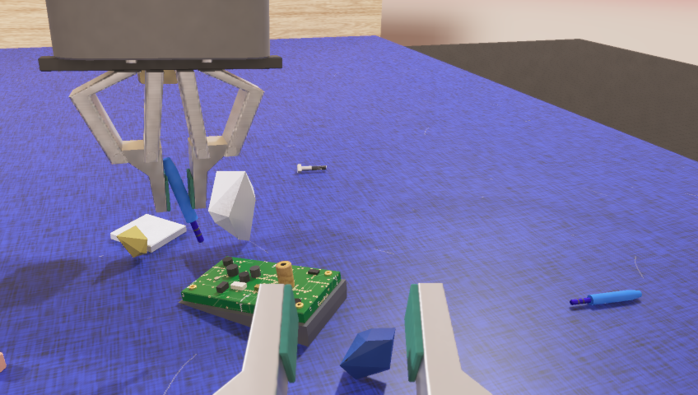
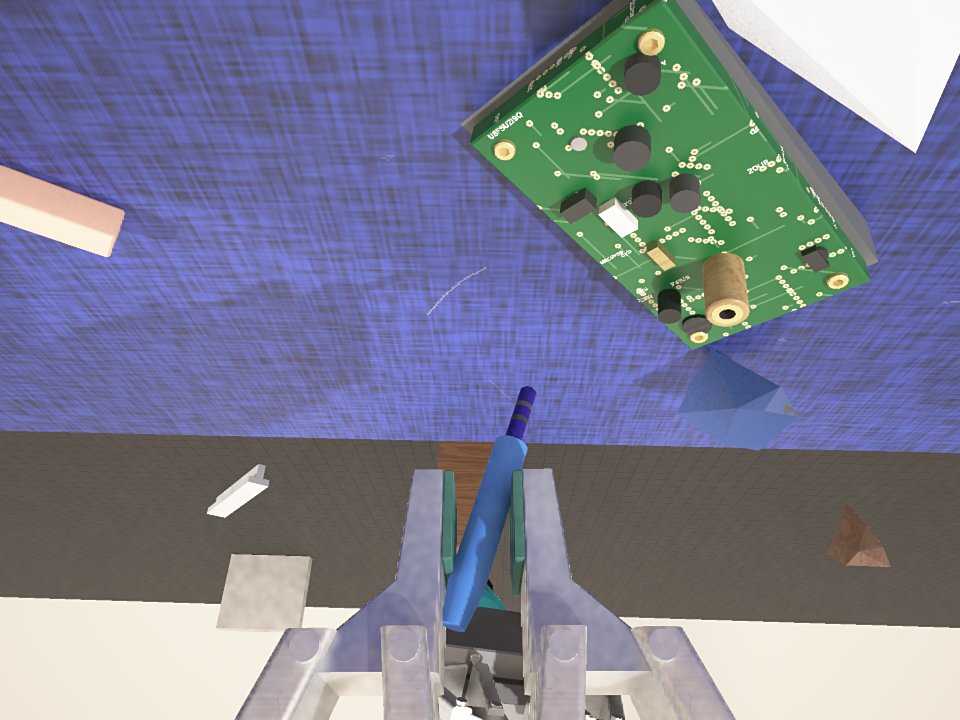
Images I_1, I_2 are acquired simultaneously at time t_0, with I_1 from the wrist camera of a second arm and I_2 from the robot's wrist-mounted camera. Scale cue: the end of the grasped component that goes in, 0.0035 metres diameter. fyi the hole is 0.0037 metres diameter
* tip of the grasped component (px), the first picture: [201, 241]
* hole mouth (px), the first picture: [283, 264]
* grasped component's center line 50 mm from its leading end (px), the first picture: [166, 160]
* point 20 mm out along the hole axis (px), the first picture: [278, 234]
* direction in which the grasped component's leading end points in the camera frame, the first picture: [0.26, 0.88, 0.40]
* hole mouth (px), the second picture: [727, 314]
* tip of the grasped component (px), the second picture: [529, 389]
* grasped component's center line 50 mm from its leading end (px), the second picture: [454, 621]
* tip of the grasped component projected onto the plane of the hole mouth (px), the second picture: [540, 294]
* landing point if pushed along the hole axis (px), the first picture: [211, 283]

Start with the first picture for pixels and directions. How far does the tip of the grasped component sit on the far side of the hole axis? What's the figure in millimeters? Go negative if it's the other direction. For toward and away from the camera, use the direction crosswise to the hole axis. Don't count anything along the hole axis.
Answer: -3.7

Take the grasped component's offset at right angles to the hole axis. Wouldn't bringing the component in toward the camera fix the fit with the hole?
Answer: No

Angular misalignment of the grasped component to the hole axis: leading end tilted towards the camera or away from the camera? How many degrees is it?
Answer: 0°

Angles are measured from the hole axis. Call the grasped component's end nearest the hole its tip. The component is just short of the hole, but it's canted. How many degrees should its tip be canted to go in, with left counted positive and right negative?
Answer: +9°

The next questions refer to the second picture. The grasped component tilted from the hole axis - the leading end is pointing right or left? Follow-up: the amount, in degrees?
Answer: right, 9°

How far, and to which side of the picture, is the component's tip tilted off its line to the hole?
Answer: 9° to the right
